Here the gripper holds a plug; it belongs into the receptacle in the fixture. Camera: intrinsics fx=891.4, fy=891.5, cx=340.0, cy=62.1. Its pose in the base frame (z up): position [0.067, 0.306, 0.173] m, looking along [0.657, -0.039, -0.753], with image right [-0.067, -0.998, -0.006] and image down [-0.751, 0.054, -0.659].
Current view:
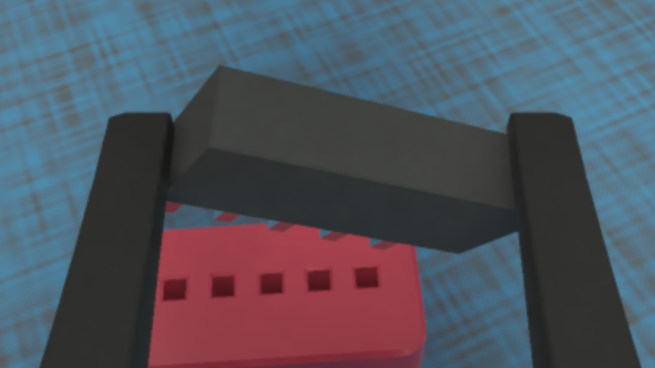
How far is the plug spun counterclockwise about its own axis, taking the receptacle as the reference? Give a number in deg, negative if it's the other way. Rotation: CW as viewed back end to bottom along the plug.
-4
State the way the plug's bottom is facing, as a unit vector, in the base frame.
[0.29, 0.40, -0.87]
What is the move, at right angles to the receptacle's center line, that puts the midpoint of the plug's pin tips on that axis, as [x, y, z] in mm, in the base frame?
[4.2, 2.3, 0.0]
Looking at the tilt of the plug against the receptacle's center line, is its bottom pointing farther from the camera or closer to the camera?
Farther
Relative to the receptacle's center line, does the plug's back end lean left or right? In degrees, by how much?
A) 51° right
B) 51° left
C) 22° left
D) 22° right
D
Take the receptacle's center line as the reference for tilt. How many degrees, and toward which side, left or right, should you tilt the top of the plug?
22 degrees, left
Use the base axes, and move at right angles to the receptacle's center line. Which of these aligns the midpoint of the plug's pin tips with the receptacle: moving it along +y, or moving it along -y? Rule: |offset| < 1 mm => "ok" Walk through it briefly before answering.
Move right ≈ -1.9 mm, along [0.09, -1.00, 0.00]
Move farther from the camera ≈ 4.4 mm, along [1.00, 0.09, 0.00]
y: -1.9 × -1.0 + 4.4 × 0.09 = 2.3 mm
So: +y
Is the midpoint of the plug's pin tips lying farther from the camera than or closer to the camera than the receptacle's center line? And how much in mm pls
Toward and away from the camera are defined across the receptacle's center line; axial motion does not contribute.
Closer, 4.4 mm
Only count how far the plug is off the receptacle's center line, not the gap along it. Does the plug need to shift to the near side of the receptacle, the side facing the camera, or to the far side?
far
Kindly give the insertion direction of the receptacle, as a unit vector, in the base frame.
[0.00, 0.00, -1.00]
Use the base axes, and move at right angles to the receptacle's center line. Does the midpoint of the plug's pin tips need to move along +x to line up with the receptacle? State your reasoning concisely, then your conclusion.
Move right ≈ -1.9 mm, along [0.09, -1.00, 0.00]
Move farther from the camera ≈ 4.4 mm, along [1.00, 0.09, 0.00]
x: -1.9 × 0.09 + 4.4 × 1.0 = 4.2 mm
So: Yes
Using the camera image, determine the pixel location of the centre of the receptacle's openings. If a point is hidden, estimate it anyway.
(270, 282)
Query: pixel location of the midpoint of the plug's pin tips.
(276, 222)
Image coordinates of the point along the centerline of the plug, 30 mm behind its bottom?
(370, 161)
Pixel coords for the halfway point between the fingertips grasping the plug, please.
(340, 120)
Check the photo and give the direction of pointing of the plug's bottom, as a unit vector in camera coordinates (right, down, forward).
[-0.42, 0.38, 0.83]
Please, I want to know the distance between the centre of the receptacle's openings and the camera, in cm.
15.3 cm
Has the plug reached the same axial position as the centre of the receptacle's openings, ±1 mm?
No
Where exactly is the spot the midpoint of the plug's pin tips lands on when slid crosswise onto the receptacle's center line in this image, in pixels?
(259, 198)
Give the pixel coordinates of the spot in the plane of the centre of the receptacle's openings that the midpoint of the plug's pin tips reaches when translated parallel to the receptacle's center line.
(285, 304)
